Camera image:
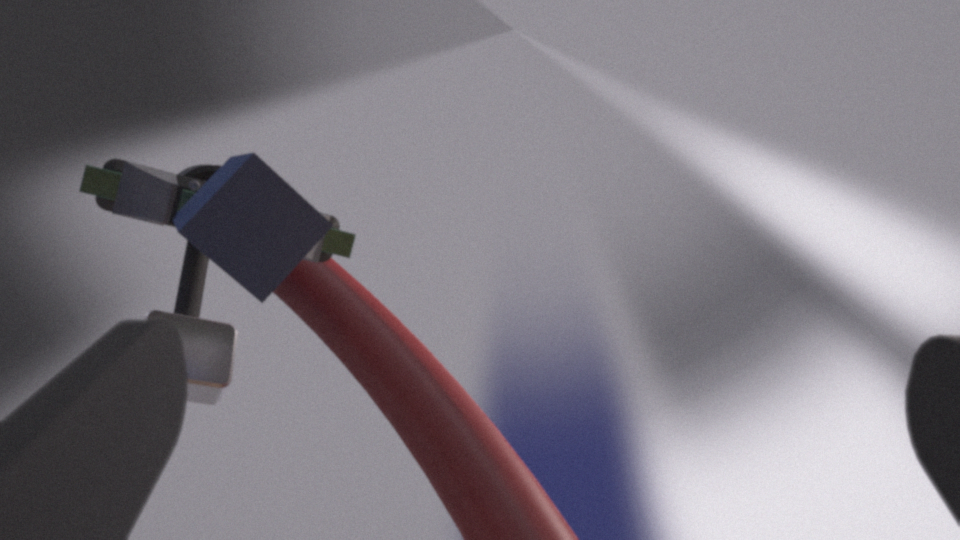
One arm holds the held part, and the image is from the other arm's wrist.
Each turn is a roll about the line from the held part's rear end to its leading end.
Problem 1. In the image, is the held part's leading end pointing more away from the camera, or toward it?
toward
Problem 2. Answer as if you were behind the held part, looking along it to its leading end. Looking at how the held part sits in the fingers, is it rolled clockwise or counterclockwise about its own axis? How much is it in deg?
28 degrees counterclockwise
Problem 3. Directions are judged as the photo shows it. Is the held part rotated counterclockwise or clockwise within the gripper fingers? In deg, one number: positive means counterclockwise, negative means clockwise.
-28
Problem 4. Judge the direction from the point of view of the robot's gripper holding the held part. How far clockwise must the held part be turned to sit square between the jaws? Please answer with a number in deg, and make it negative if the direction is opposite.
+28
